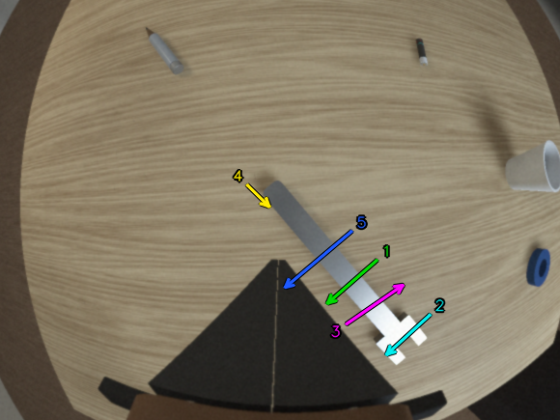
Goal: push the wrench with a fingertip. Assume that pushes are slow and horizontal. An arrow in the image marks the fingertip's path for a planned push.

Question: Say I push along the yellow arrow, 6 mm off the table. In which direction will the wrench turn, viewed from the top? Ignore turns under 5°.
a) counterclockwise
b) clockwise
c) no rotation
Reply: c
